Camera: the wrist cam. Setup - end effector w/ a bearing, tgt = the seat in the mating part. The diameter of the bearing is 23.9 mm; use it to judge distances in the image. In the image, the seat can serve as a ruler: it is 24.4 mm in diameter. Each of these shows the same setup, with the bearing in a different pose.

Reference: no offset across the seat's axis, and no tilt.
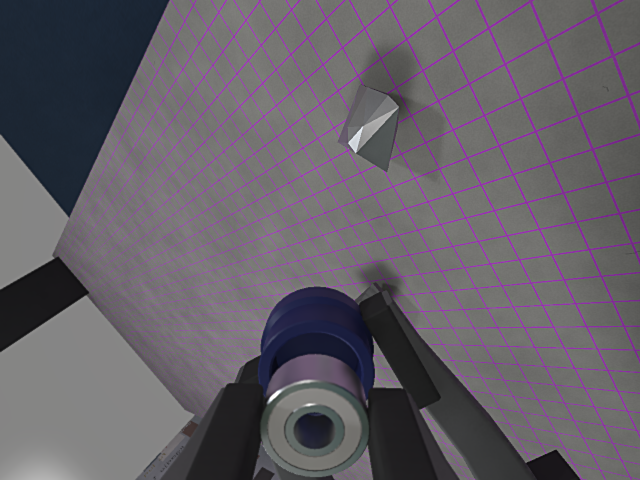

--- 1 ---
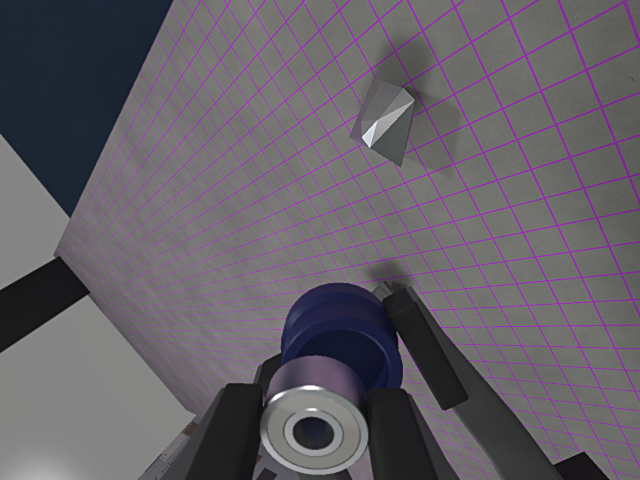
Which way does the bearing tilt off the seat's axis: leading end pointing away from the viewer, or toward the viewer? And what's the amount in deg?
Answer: toward, 6°

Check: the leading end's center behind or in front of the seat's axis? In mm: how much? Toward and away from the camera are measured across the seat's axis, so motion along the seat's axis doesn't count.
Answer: behind, 2.0 mm

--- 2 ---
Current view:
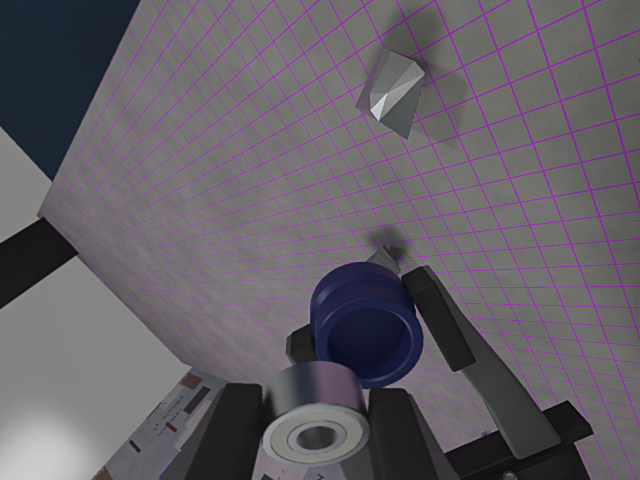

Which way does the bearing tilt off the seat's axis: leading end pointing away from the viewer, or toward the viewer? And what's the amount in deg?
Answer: toward, 13°

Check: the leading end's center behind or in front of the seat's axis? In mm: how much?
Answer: in front, 2.5 mm

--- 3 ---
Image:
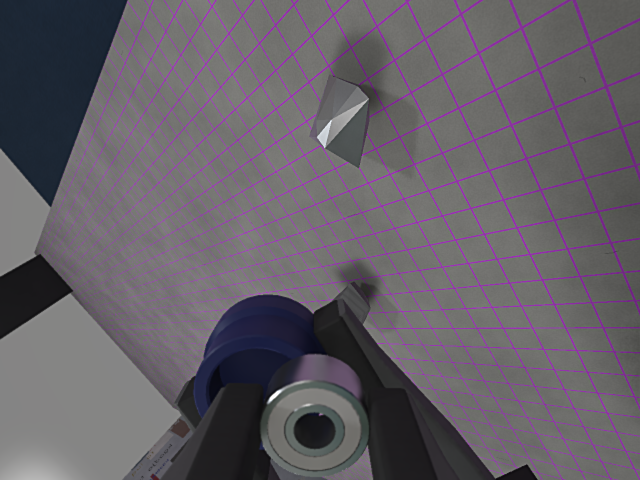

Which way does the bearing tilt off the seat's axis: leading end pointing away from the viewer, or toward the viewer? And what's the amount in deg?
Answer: away, 1°

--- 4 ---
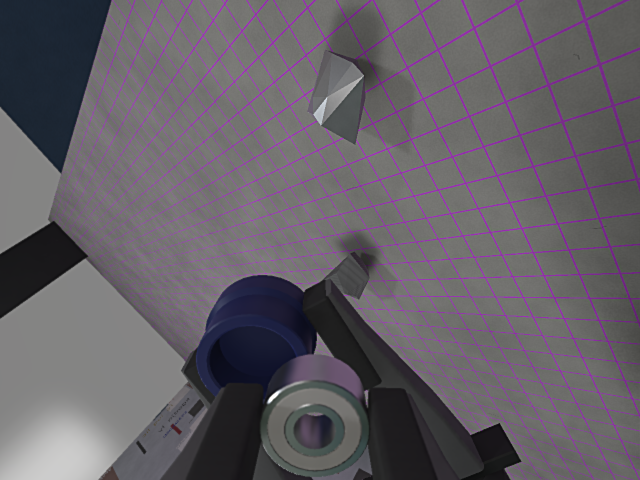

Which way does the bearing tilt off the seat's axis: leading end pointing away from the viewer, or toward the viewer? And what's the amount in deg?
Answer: away, 7°

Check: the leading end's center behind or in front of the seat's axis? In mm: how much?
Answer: in front, 2.8 mm

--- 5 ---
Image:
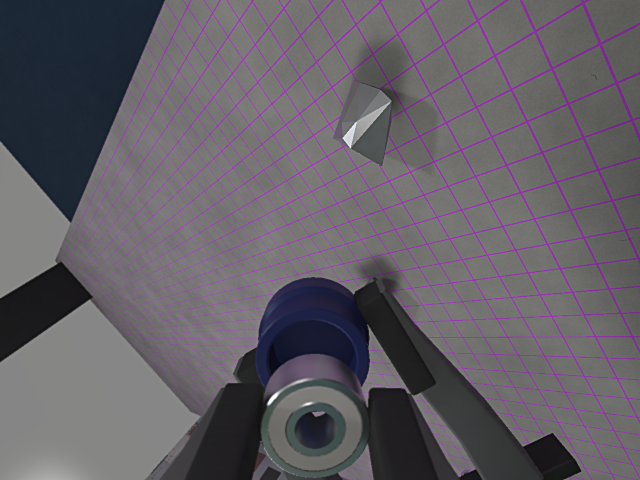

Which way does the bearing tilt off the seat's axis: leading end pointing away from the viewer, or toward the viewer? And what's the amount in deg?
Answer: away, 2°

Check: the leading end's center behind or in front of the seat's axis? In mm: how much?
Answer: behind, 2.3 mm

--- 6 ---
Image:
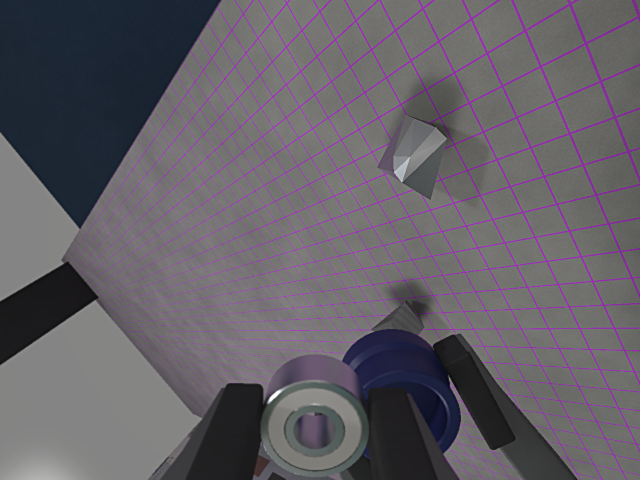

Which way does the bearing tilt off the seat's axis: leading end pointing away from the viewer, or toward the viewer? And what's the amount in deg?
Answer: 0°

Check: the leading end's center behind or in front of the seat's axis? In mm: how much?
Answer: in front, 18.9 mm
